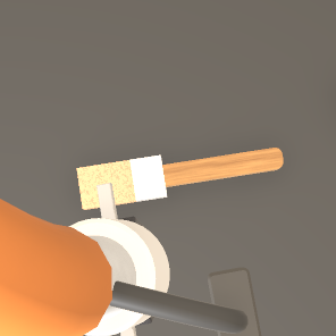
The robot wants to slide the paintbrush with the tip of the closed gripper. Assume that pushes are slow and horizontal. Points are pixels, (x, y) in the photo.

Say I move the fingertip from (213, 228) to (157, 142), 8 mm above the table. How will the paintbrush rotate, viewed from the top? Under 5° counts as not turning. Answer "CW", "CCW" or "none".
CCW
